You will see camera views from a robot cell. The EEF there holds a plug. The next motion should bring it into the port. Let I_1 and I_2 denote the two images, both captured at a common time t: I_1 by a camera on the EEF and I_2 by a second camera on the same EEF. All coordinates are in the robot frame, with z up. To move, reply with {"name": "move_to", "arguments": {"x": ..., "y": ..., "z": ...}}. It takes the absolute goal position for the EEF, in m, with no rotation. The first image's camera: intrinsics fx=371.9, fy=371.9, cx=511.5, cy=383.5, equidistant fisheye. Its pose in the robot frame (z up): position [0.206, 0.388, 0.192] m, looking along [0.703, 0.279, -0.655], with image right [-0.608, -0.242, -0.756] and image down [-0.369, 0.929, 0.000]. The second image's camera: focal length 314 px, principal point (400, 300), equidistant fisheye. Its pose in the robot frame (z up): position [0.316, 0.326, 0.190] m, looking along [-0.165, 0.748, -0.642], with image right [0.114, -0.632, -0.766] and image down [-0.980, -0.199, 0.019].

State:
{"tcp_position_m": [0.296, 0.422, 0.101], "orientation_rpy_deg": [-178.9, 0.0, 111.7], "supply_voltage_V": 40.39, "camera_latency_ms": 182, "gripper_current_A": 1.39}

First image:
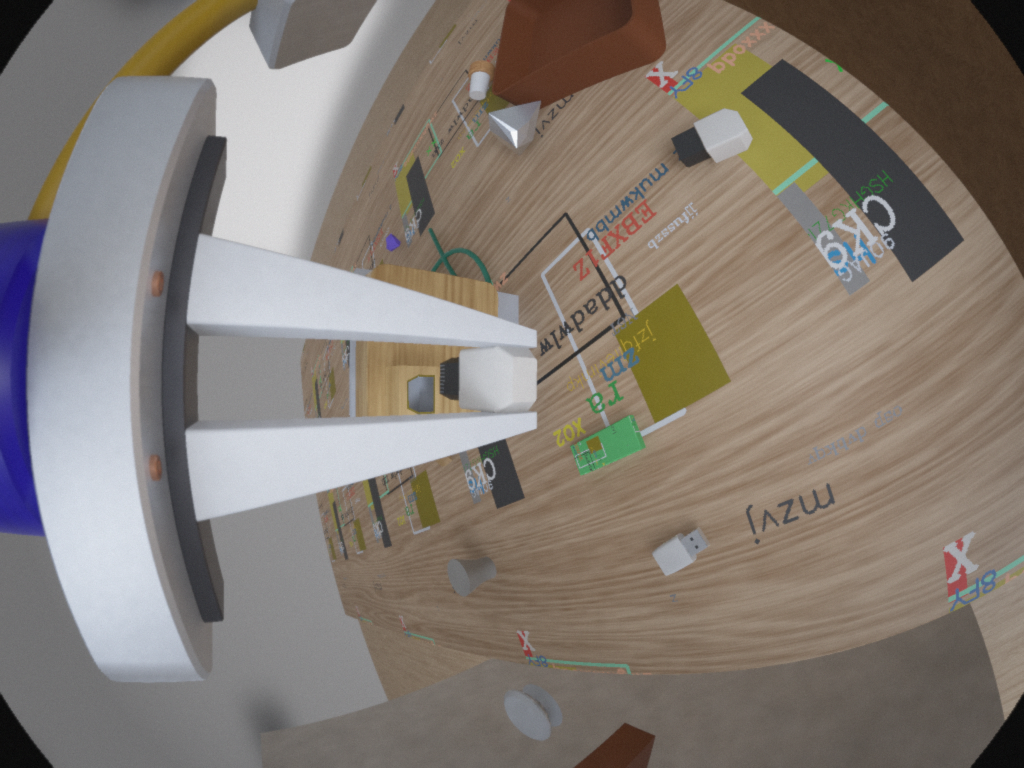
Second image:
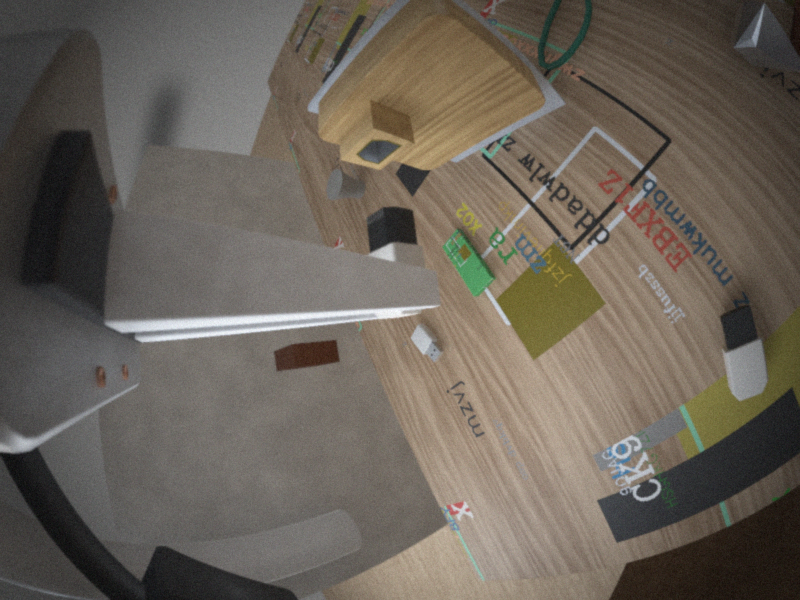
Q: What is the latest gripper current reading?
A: 1.39 A
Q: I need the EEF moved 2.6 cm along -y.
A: {"name": "move_to", "arguments": {"x": 0.296, "y": 0.396, "z": 0.101}}
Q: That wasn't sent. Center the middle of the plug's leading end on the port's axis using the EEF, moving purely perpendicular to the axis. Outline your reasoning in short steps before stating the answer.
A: Now at [0.296, 0.422, 0.101]
Move by [-0.003, 0.007, -0.005]
x: 0.296 - 0.003 = 0.293
y: 0.422 + 0.007 = 0.429
z: 0.101 - 0.005 = 0.096
=> {"name": "move_to", "arguments": {"x": 0.293, "y": 0.429, "z": 0.096}}
